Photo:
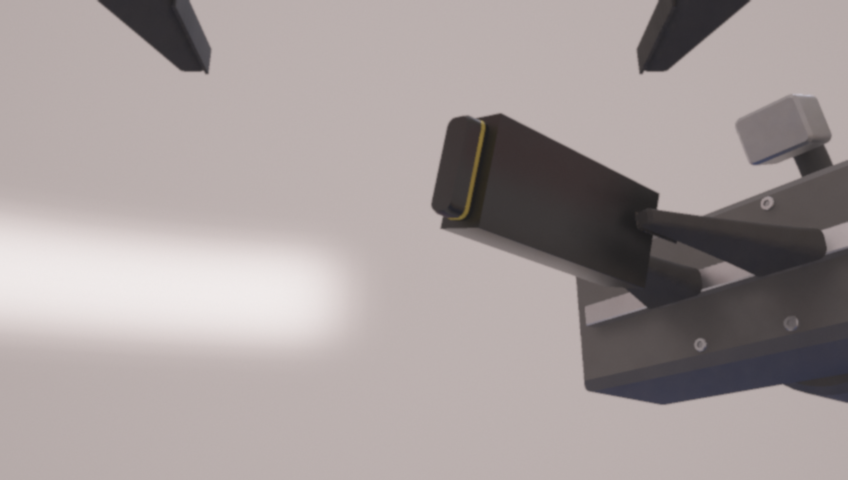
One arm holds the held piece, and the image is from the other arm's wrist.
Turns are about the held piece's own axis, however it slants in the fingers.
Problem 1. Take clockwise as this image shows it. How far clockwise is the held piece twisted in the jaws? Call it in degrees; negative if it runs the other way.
17.8
